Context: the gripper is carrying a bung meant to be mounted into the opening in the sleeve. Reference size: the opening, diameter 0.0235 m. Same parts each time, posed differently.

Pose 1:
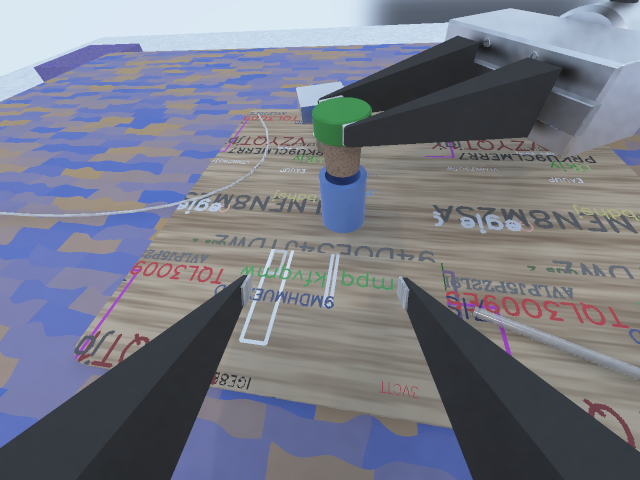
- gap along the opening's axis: 5 mm

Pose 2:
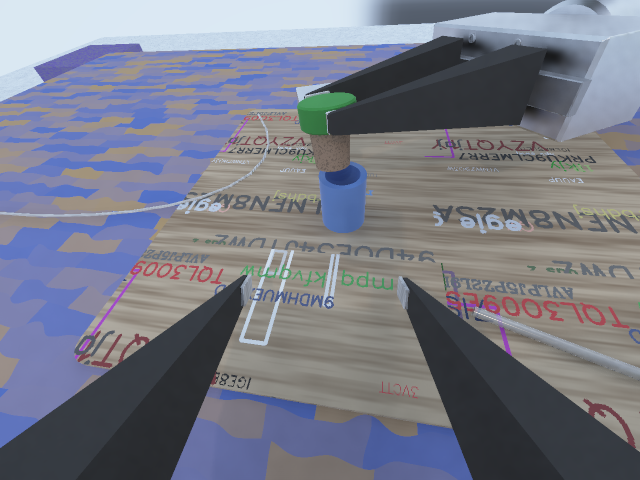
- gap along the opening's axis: 10 mm

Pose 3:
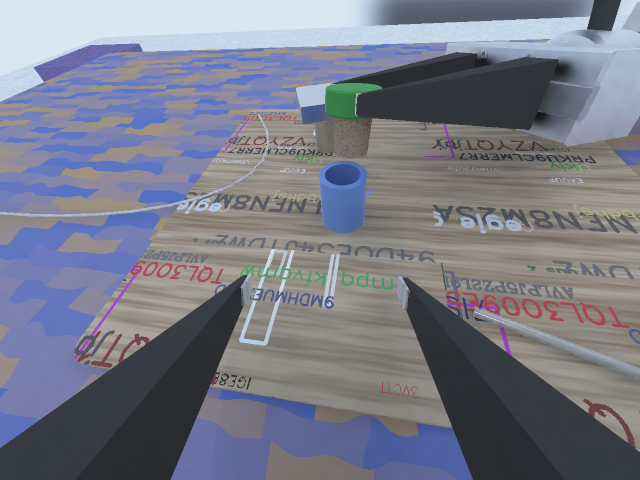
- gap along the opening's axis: 12 mm

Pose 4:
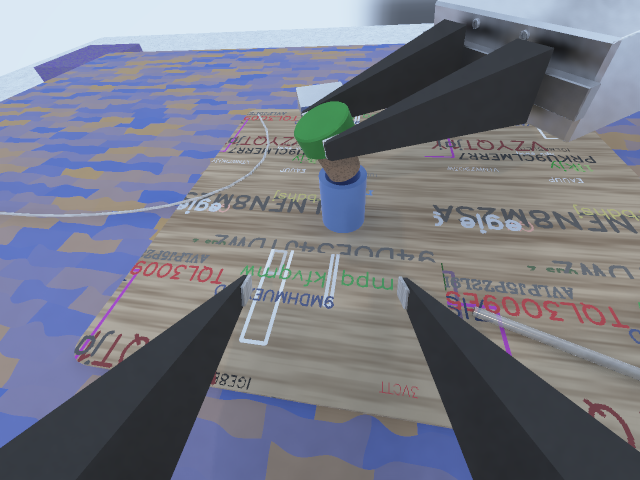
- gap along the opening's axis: 5 mm

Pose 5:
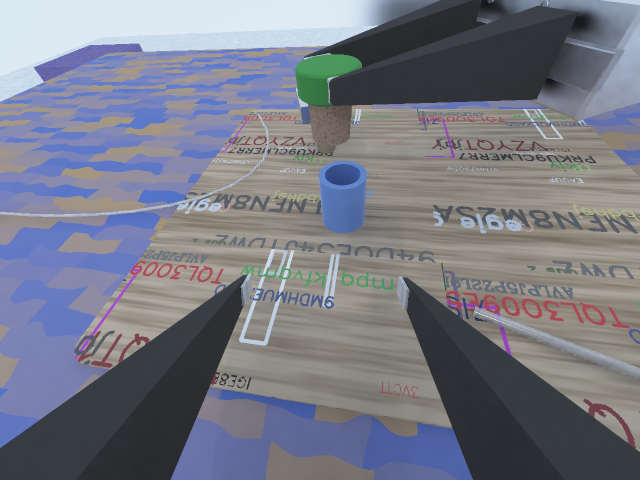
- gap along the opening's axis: 28 mm

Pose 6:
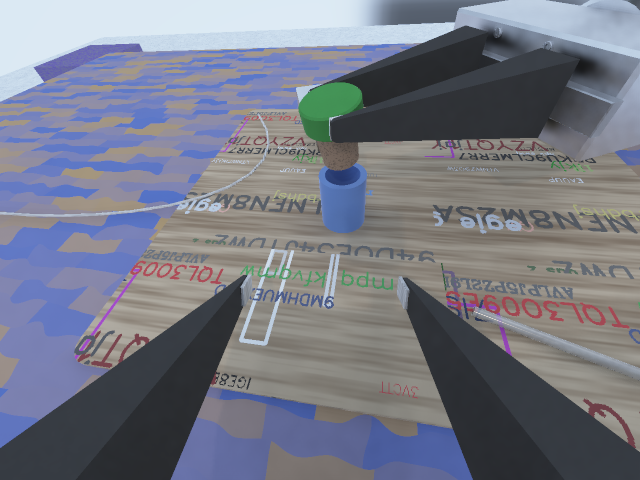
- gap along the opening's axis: 15 mm

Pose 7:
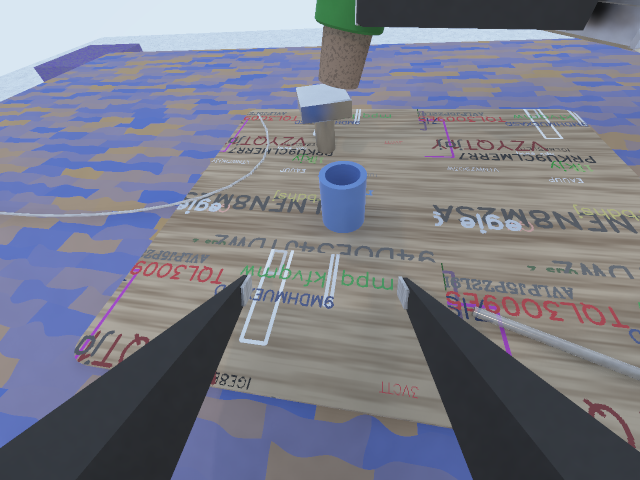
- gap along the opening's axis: 55 mm

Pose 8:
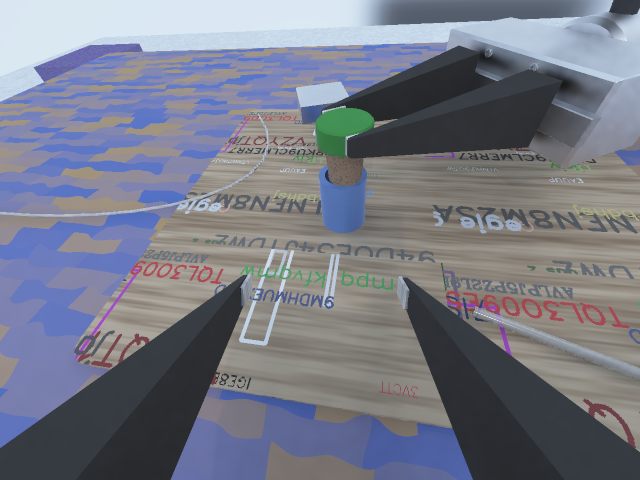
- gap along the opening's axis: 0 mm
